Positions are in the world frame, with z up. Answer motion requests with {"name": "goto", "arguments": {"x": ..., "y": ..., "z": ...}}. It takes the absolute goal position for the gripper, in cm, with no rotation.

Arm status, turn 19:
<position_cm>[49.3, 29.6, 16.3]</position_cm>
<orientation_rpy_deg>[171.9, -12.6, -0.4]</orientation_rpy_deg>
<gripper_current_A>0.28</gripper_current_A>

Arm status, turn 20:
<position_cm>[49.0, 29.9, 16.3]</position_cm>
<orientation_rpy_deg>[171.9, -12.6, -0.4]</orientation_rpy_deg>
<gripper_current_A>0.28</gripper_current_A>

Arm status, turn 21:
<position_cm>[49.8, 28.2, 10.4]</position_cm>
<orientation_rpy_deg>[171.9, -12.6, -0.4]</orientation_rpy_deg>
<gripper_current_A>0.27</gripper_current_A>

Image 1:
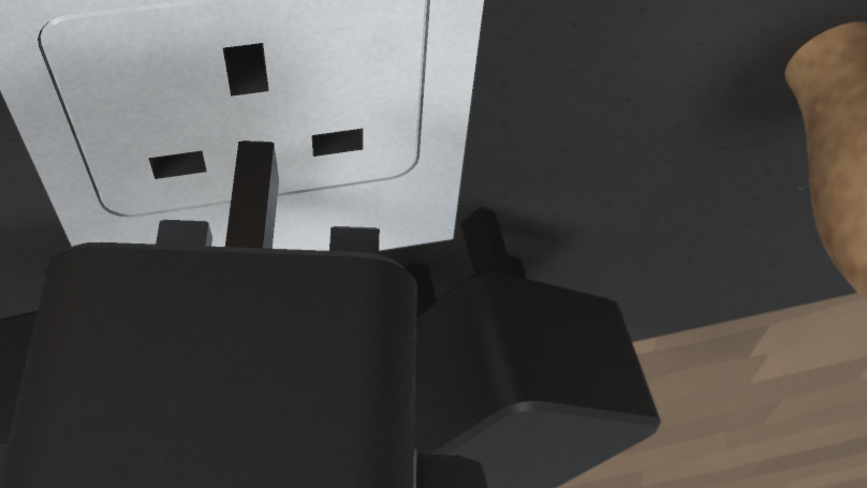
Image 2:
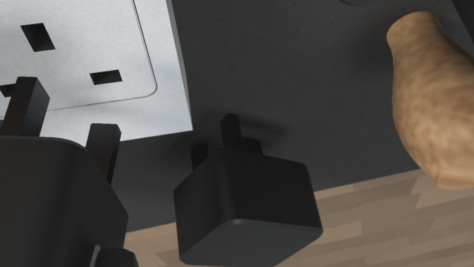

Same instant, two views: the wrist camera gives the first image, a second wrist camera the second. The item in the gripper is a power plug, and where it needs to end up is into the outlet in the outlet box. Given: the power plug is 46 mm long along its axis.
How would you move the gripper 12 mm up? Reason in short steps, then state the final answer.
Now at [49.8, 28.2, 10.4]
Move by [0.0, 0.0, 1.2]
x: 49.8 + 0.0 = 49.8
y: 28.2 + 0.0 = 28.2
z: 10.4 + 1.2 = 11.6
=> {"name": "goto", "arguments": {"x": 49.8, "y": 28.2, "z": 11.6}}
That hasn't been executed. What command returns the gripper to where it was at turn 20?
{"name": "goto", "arguments": {"x": 49.0, "y": 29.9, "z": 16.3}}
